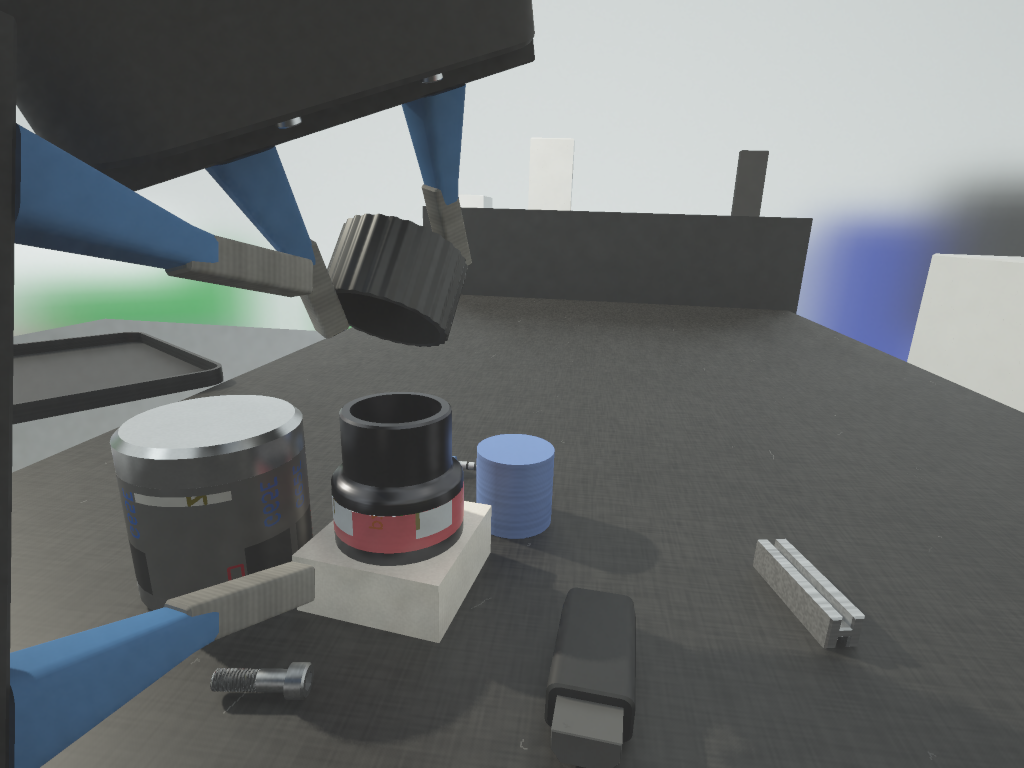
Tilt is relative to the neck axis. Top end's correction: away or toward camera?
toward

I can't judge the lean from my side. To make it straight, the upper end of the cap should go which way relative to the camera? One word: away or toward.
toward

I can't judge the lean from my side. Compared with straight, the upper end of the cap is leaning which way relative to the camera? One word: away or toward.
away

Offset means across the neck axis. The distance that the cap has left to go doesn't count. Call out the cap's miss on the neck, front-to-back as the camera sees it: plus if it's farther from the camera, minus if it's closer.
+6 mm

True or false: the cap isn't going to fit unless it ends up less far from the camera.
True

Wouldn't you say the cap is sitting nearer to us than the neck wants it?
No

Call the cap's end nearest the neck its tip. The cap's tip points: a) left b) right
a

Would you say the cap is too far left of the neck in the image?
Yes

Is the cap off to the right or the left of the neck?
It's off to the left.

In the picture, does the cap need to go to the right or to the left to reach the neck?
It needs to go to the right.
